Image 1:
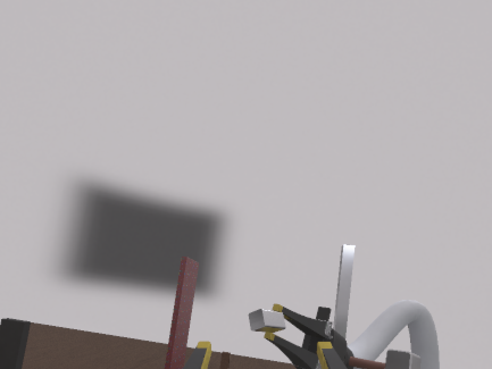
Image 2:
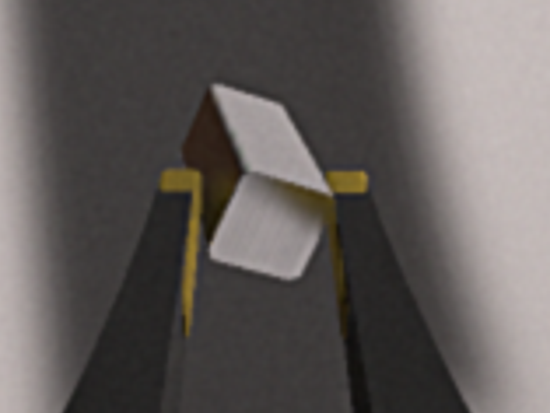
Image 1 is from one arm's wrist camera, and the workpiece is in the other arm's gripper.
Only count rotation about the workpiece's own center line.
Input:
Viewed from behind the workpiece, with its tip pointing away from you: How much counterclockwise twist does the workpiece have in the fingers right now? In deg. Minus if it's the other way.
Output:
-25
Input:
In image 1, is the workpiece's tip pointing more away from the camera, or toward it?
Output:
Toward
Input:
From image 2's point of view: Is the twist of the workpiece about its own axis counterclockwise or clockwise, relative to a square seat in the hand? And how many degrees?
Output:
Clockwise, 25°
